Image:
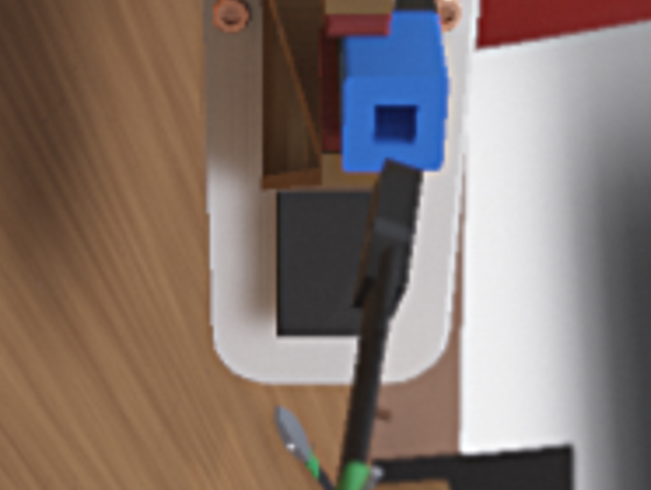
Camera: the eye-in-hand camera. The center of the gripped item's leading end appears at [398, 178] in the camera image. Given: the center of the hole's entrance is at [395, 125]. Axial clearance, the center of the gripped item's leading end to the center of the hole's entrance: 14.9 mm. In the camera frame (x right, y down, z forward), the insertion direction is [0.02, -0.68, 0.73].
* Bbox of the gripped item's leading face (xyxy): [372, 156, 424, 200]
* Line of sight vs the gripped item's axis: 36°
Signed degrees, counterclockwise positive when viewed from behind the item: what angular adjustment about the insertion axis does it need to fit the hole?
+17
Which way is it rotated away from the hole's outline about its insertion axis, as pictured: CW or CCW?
CW
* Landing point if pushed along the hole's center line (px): [390, 99]
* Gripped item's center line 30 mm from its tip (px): [360, 419]
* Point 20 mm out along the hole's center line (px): [407, 235]
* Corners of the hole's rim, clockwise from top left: [374, 105], [417, 105], [415, 144], [372, 144]
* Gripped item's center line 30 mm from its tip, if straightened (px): [419, 383]
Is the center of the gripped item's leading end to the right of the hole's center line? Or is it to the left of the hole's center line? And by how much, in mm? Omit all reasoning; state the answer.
Left, 0.2 mm
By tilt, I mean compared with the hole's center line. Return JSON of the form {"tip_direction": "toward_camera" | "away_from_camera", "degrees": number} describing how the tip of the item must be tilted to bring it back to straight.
{"tip_direction": "away_from_camera", "degrees": 6}
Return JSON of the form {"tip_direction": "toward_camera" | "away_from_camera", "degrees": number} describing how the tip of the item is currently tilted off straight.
{"tip_direction": "toward_camera", "degrees": 6}
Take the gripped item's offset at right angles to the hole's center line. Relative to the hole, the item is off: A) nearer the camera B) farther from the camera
A
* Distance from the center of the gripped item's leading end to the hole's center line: 2.7 mm
